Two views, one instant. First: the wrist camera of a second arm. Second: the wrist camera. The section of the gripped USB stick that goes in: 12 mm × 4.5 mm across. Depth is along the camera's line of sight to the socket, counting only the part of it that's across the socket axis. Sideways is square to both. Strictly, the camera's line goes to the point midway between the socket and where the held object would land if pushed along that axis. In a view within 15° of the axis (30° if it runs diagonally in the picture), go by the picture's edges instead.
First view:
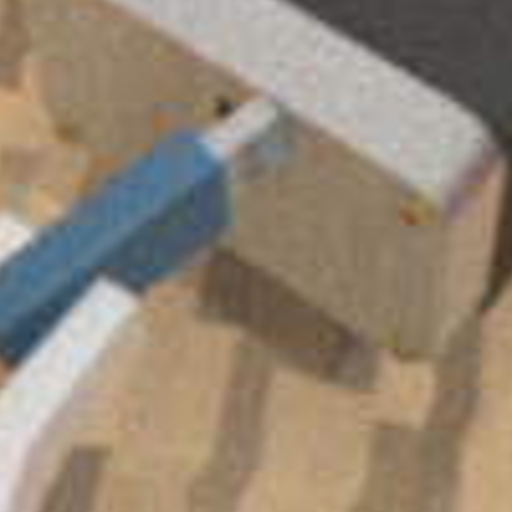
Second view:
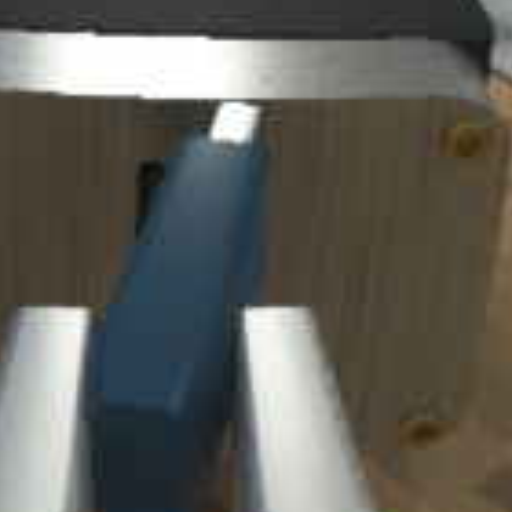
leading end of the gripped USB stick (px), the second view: (240, 151)
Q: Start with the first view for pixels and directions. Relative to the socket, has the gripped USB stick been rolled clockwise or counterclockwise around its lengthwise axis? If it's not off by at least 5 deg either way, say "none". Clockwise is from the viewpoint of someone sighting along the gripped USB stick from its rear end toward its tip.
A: none
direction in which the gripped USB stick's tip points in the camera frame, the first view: [0.74, -0.57, 0.36]
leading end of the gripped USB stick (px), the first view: (273, 126)
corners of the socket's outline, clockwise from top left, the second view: (138, 161), (186, 162), (182, 254), (135, 253)
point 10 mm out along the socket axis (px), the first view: (189, 174)
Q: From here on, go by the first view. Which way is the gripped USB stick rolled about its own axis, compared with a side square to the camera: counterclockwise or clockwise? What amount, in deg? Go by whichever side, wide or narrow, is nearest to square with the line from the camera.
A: Unclear from this view: probably between 14.0 deg counterclockwise and 43.0 deg counterclockwise. I'd look again from closer, or from another side.
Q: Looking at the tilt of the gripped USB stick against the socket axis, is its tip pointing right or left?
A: right
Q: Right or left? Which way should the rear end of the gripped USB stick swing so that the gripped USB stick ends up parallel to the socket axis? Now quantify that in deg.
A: right, 10.7 deg
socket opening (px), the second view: (160, 209)
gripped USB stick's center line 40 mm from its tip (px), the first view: (49, 296)
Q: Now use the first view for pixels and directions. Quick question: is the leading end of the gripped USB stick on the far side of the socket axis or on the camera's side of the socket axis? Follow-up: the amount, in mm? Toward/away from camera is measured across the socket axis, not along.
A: camera's side, 10.6 mm
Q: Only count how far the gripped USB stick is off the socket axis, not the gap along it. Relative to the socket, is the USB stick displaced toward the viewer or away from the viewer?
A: Toward the viewer
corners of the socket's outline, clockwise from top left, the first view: (216, 94), (244, 111), (247, 158), (220, 141)
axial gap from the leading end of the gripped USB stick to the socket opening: 0.6 mm
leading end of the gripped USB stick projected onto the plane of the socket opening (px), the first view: (275, 124)
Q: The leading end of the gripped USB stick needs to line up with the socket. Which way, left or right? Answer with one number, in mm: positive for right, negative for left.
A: -4.3
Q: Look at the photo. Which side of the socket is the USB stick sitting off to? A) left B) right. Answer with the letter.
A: B
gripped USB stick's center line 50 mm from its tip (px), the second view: (136, 466)
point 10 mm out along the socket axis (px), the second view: (160, 261)
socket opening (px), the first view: (232, 126)
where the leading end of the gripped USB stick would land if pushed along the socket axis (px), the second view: (240, 148)
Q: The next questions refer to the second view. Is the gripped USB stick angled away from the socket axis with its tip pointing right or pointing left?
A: right
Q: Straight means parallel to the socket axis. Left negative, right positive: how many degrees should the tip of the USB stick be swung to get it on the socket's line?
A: -11.5°
